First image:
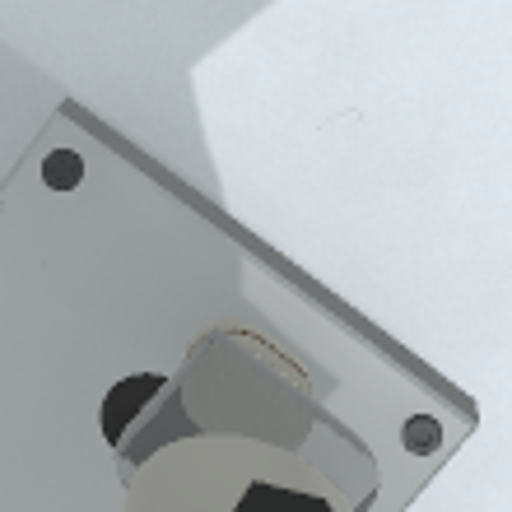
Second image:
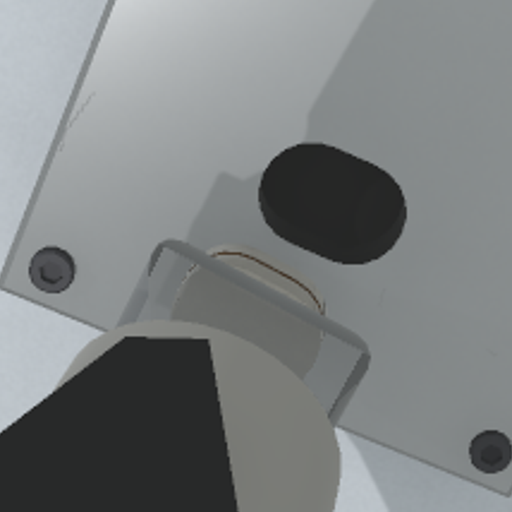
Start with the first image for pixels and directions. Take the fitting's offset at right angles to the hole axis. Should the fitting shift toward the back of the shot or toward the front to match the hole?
Toward the back
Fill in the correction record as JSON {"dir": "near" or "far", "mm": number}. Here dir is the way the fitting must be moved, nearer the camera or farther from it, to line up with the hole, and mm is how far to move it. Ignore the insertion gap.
{"dir": "far", "mm": 11.8}
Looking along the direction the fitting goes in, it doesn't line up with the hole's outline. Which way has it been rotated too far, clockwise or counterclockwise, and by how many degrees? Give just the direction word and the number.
clockwise 3
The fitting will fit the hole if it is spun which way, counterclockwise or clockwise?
counterclockwise
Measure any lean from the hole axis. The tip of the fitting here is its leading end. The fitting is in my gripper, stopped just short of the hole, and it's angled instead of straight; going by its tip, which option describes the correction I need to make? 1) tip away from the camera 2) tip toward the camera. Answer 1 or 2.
1
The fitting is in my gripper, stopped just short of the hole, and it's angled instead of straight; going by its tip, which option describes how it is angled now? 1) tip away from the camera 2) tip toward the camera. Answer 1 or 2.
2
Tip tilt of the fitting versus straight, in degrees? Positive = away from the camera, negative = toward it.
-4°
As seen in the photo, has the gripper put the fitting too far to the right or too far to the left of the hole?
It has put it too far to the right.
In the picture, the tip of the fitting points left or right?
left
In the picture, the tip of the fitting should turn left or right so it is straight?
right
